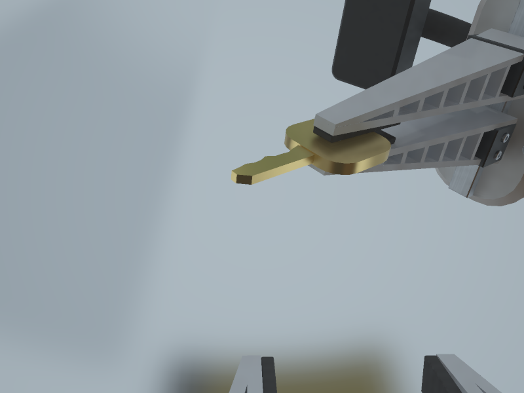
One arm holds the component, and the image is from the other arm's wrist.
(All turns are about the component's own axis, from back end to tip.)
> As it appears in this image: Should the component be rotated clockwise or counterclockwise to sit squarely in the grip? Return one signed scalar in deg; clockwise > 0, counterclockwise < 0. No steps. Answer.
0
